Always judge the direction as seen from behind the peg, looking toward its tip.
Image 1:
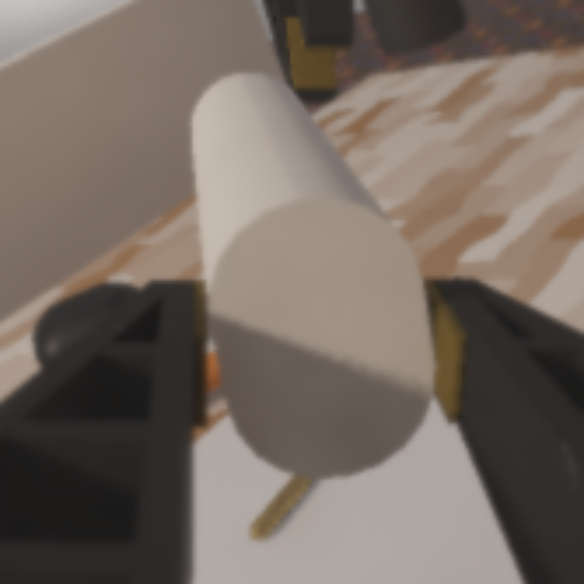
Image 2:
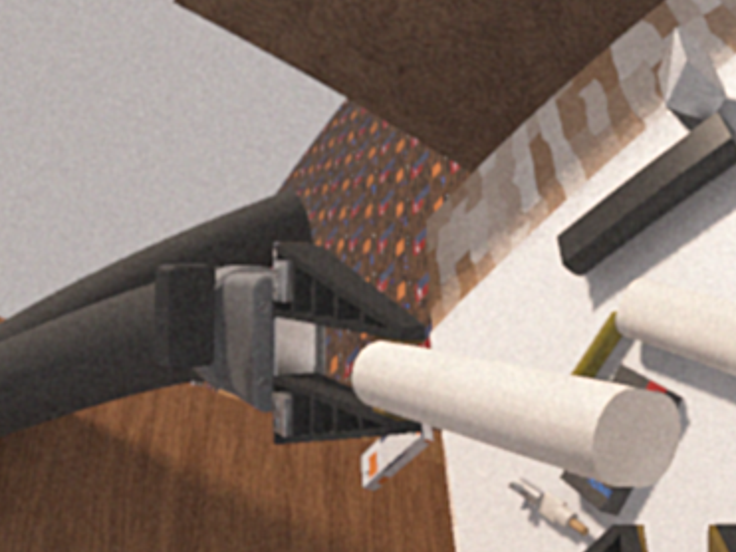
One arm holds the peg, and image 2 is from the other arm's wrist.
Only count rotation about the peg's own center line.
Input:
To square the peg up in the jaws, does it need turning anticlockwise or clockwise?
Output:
clockwise
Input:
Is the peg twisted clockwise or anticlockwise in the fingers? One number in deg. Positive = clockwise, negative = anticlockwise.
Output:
-10.9
